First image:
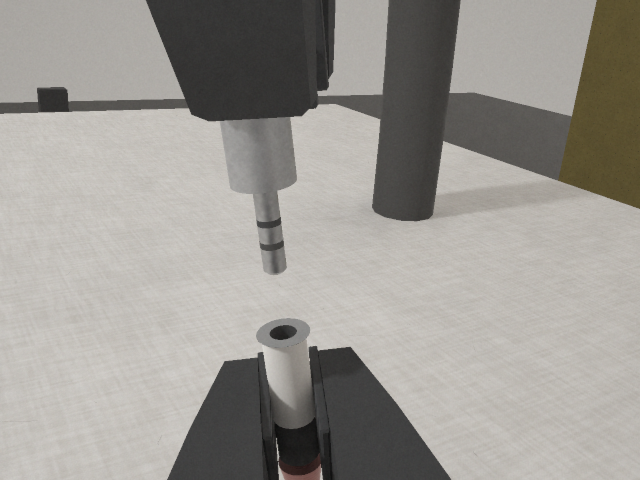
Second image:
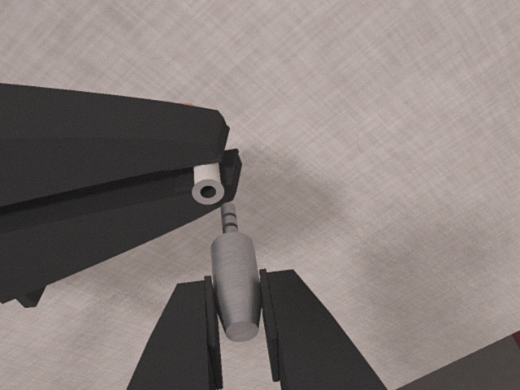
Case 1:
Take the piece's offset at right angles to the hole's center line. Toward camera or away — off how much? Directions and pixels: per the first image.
5 mm away from the camera.
